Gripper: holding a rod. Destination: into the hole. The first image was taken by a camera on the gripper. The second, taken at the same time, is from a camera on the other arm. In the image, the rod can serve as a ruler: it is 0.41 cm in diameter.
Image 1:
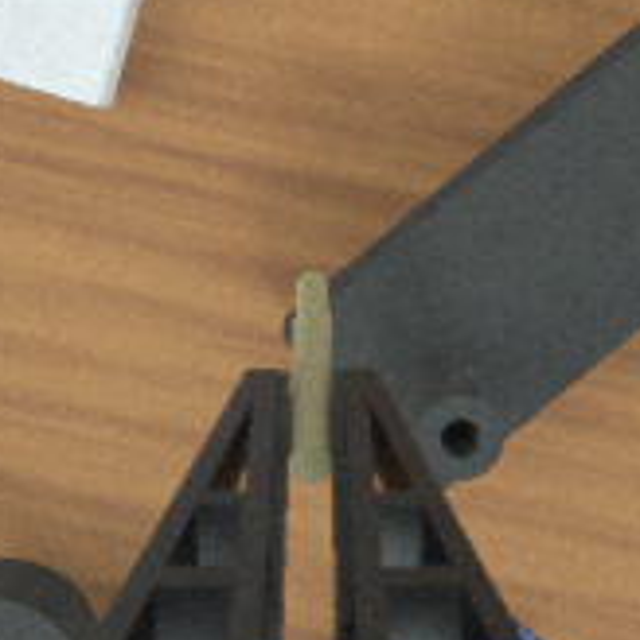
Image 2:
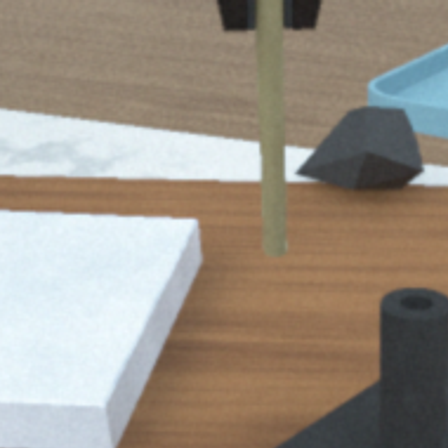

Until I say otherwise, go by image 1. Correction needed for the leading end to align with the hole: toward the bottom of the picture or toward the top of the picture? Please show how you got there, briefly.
Leading end at (312, 285), hole at (460, 438)
Gap along the axis ≈ 1.6 mm
Pushed straight in, it lands at (312, 283)
Its miss has a component of 155.9 px toward the top of the picture
Scale that way ≈ 7.39 px/mm
Offset = 155.9 / 7.39 = 21.1 mm
So: down
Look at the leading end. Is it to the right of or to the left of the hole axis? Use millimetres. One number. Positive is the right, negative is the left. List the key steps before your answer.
Leading end at (312, 285), hole at (460, 438)
Gap along the axis ≈ 1.6 mm
Pushed straight in, it lands at (312, 283)
Its miss has a component of 148.1 px to the left
Scale that way ≈ 7.52 px/mm
Offset = 148.1 / 7.52 = 19.7 mm
So: -19.7
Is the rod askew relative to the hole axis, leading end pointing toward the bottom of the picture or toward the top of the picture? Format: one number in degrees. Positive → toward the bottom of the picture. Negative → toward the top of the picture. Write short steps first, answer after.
Leading end at (312, 285)
50 mm back along its center line: (310, 447)
If it were straight, that would be at (312, 358)
The difference has a component of 90.9 px toward the bottom of the picture
At about 10.28 px/mm, that's 90.9 / 10.28 = 8.8 mm
Its rear end leans asin(8.8 / 50) = 10° that way, so its leading end points toward the top of the picture
So: -10
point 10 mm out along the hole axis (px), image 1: (468, 458)
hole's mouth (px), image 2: (416, 303)
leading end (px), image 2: (275, 250)
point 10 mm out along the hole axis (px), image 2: (418, 243)
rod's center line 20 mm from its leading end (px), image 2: (272, 140)
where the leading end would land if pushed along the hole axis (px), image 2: (275, 259)
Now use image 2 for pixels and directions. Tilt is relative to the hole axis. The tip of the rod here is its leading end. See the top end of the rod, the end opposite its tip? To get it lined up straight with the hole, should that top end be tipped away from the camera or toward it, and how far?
Away from the camera, 10 degrees.
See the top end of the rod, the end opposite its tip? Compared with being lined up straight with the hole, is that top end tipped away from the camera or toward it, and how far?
Toward the camera, 10 degrees.
